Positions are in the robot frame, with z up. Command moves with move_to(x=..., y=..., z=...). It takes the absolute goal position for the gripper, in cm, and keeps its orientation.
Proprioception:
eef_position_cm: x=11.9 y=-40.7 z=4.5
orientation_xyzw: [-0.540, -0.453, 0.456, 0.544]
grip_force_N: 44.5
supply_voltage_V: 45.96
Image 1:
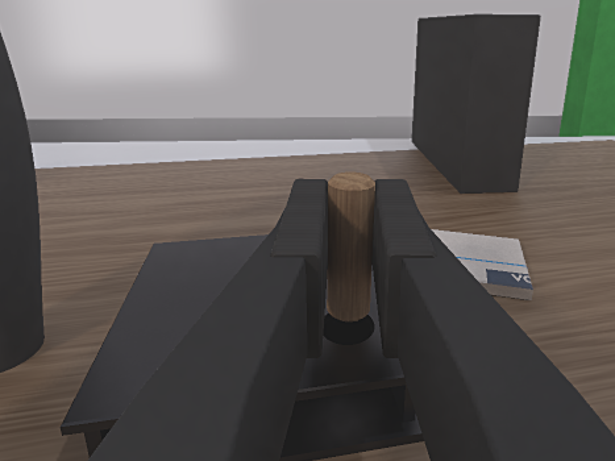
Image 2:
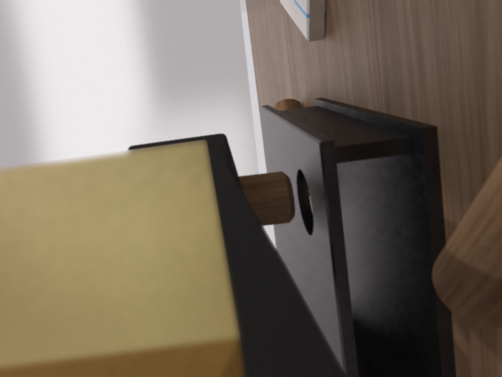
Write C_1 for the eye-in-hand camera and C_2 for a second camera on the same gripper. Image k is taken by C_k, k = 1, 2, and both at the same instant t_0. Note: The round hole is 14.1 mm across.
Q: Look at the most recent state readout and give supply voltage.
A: 45.96 V
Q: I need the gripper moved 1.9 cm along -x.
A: move_to(x=10.0, y=-40.7, z=4.5)
